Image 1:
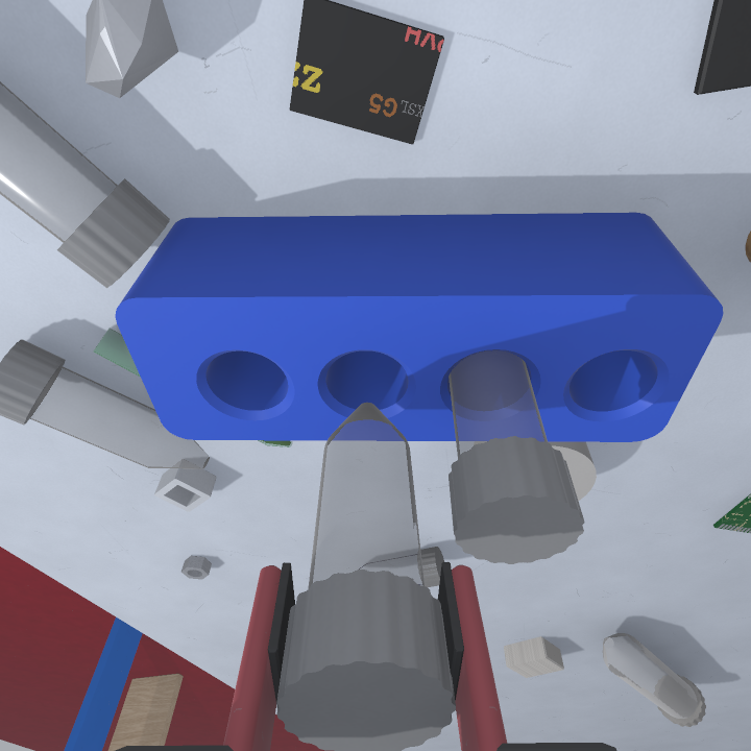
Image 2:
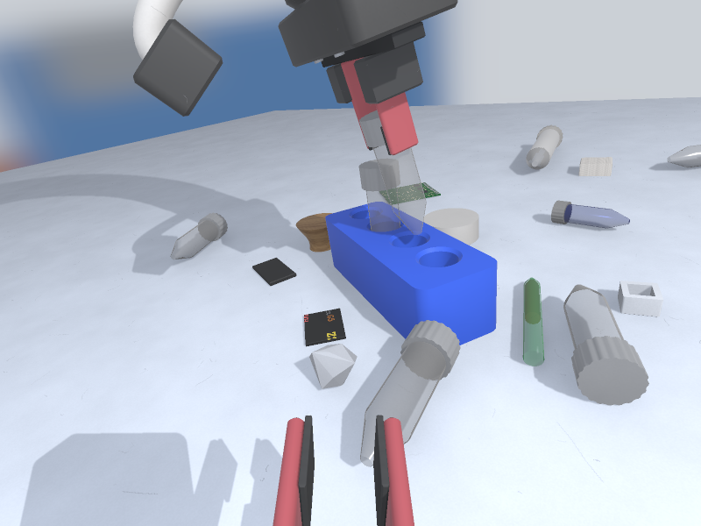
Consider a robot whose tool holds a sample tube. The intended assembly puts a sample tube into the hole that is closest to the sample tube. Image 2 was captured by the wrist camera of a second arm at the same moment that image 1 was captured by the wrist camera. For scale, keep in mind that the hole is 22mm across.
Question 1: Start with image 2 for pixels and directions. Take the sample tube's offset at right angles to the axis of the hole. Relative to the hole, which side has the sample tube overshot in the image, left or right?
Right
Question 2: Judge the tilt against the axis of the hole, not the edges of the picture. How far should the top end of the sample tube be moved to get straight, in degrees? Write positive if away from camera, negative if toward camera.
+3°
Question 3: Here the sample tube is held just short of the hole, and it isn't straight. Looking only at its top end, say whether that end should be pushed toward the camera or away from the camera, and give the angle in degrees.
Away from the camera, 3°
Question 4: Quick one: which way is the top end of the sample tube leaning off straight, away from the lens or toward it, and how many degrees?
Toward the lens, 3°
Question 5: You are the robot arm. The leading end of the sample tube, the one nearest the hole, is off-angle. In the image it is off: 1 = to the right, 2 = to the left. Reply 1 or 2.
1
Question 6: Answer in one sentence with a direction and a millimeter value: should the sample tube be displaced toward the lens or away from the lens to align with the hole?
It should be displaced 3 mm toward the lens.
